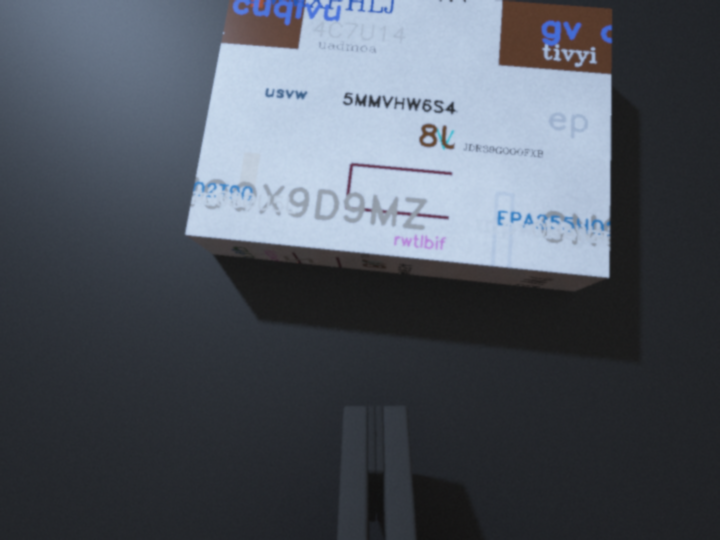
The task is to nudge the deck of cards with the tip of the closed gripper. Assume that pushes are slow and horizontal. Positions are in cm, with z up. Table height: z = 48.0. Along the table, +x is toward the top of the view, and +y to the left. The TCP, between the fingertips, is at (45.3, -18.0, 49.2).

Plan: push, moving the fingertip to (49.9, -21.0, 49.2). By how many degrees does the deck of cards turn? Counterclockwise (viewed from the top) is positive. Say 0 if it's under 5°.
16
